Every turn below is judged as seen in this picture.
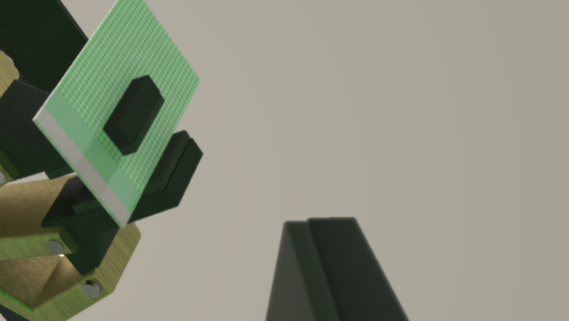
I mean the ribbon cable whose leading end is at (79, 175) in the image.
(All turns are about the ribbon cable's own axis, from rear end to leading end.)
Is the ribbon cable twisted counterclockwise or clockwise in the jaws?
Counterclockwise
